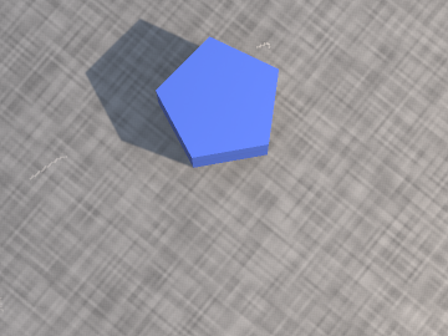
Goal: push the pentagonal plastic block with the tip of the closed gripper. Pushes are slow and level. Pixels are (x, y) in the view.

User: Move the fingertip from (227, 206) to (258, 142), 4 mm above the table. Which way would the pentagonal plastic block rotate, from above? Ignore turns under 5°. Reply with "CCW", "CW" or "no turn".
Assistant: CCW
